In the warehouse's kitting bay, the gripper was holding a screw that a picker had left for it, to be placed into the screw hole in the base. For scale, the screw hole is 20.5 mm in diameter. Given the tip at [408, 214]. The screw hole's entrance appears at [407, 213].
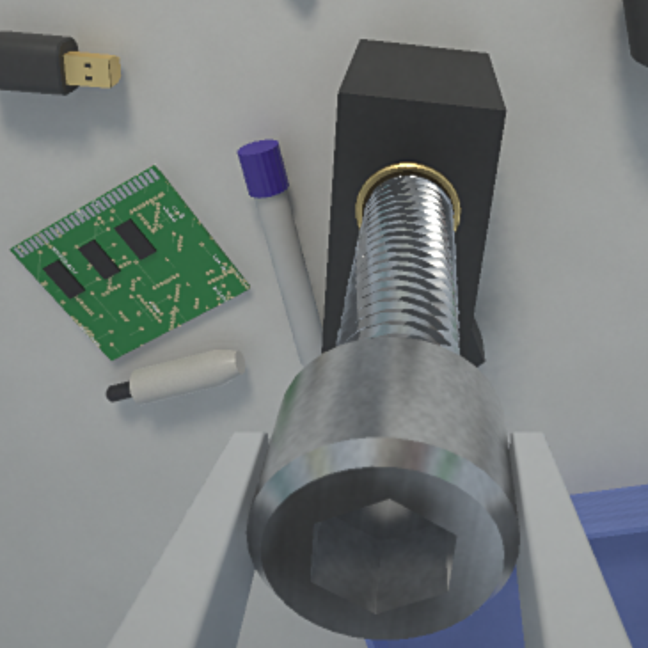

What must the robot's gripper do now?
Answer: It's lined up and straight, so guide it straight in.
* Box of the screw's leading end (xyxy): [367, 176, 449, 250]
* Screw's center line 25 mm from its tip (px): [404, 271]
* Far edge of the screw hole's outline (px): [405, 253]
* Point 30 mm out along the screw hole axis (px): [403, 284]
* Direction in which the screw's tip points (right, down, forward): [0.00, -0.40, 0.92]
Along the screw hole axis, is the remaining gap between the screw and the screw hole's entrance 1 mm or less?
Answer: Yes
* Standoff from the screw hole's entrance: 0.2 mm
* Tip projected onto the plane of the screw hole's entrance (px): [408, 213]
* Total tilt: 0 degrees
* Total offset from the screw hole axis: 0.2 mm
